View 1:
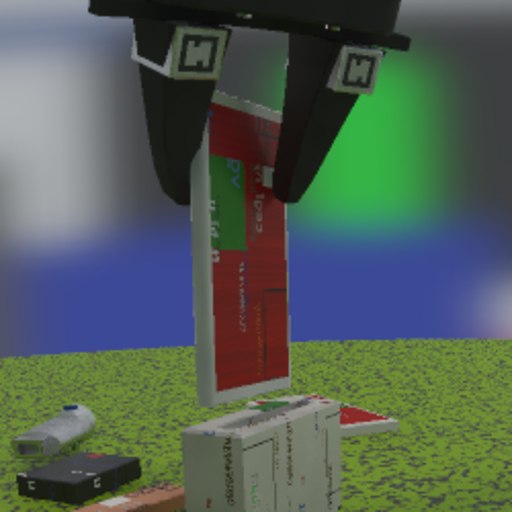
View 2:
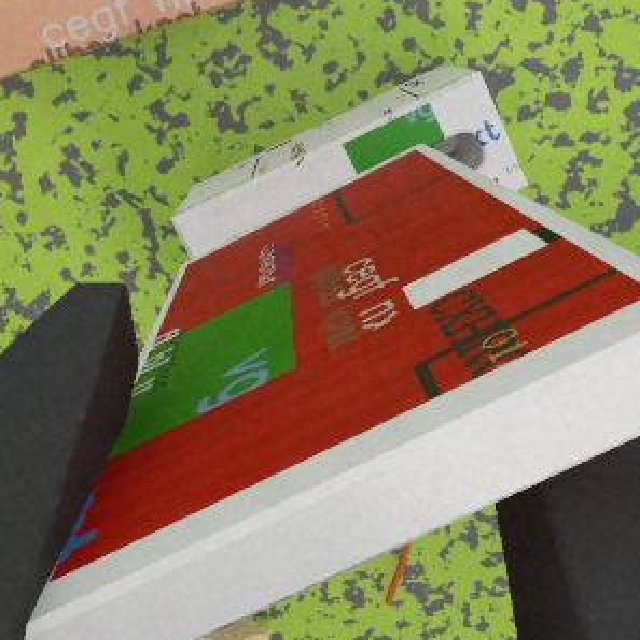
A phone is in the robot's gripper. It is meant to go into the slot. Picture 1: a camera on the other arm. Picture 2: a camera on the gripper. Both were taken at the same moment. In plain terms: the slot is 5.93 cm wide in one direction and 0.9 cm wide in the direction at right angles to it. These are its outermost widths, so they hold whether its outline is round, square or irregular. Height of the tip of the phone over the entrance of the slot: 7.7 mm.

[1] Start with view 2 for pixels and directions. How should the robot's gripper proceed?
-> Move the phone 9.8 mm to the right and 1.0 mm toward the top of the picture. Then slide it straight in.

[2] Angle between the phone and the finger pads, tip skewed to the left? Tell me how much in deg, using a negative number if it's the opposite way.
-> 2.3

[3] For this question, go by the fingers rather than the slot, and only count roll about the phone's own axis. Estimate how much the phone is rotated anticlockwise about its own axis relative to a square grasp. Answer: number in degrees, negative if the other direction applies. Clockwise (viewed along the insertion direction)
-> 27.7
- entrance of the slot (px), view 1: (269, 412)
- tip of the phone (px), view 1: (247, 396)
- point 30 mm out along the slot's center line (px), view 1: (266, 334)
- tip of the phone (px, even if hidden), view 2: (307, 218)
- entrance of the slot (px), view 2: (352, 206)
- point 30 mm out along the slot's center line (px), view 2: (364, 239)
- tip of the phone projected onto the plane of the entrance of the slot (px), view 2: (306, 211)
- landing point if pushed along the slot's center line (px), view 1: (248, 416)

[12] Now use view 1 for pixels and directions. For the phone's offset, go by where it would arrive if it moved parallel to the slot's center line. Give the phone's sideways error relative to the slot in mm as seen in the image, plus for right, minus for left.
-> -8.0 mm

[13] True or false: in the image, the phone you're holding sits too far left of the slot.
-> True

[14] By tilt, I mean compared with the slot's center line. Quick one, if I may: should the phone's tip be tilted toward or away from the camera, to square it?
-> Away
